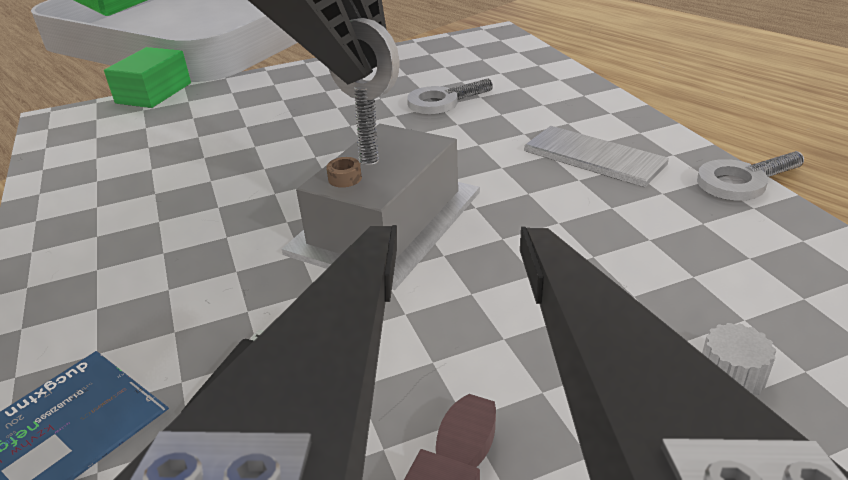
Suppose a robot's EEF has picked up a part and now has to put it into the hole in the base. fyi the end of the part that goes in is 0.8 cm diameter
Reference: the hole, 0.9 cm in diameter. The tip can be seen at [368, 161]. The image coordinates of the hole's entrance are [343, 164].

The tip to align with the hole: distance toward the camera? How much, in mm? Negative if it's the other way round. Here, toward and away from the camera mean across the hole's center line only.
-5.5
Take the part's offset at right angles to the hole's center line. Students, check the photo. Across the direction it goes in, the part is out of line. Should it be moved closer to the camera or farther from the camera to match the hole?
Farther
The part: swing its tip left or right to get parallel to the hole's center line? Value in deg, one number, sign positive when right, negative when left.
+3
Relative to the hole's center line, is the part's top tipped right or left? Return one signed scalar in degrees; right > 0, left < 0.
+3
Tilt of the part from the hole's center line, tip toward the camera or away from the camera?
toward
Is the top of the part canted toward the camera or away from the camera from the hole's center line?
away
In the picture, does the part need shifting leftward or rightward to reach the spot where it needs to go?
It needs shifting leftward.
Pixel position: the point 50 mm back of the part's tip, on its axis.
[360, 31]
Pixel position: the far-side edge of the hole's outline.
[342, 159]
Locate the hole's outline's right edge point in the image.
[354, 163]
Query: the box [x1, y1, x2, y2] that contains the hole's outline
[331, 159, 354, 170]
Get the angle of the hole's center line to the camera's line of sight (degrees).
61°
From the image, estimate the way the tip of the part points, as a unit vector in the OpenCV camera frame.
[0.03, 0.89, 0.45]
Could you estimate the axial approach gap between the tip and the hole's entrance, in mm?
2.8 mm
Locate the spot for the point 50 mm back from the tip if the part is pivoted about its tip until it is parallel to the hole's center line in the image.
[354, 37]
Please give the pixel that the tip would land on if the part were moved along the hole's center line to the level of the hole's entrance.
[369, 168]
